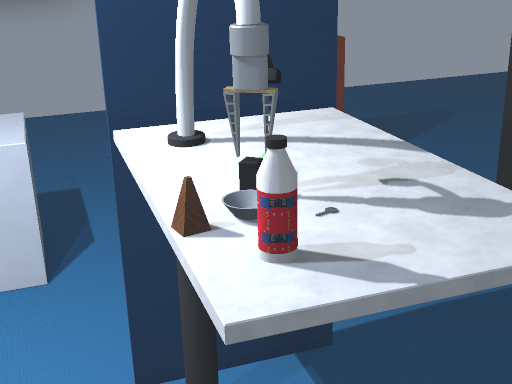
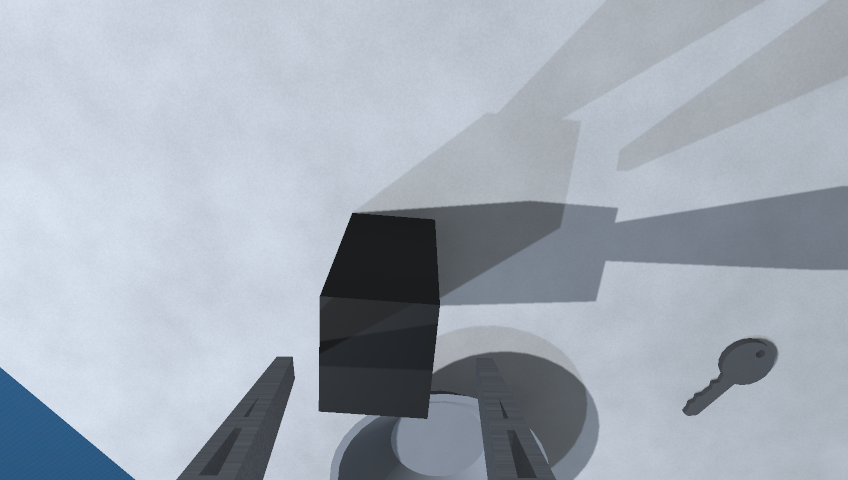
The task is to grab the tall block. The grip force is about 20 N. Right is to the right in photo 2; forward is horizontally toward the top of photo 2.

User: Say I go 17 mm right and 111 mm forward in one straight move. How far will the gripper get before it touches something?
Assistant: All the way
